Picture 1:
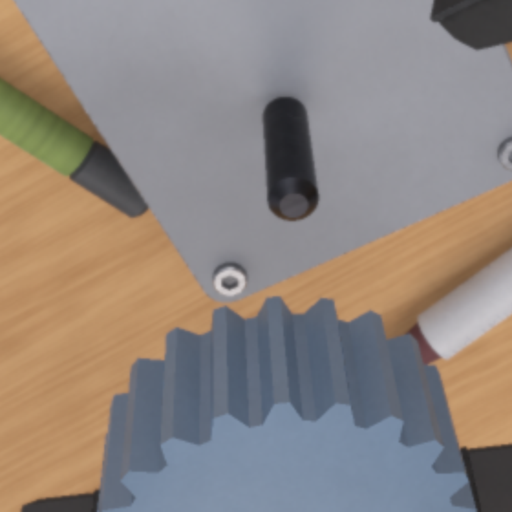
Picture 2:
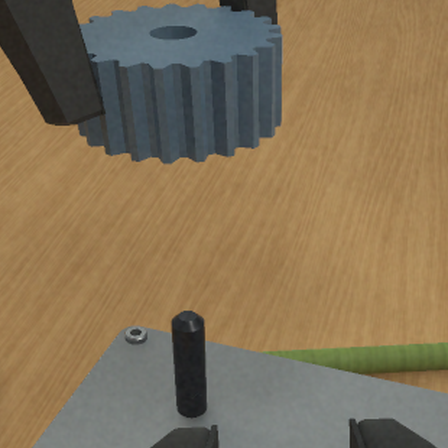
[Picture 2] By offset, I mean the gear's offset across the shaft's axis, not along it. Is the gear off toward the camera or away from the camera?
away from the camera
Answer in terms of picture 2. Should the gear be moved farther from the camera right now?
No
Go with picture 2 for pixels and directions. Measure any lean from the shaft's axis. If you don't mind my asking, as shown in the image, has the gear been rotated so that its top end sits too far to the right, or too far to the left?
Its top end sits 2° too far to the left.
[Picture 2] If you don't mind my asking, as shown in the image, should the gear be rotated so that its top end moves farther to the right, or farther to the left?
Its top end should move 2° farther to the right.
